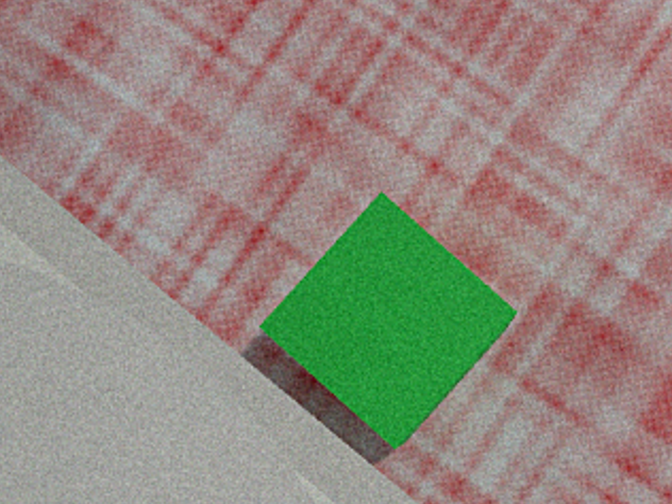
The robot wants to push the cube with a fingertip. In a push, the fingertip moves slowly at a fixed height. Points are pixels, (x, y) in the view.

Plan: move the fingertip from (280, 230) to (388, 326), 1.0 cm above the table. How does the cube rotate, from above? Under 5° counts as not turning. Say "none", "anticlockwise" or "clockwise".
none
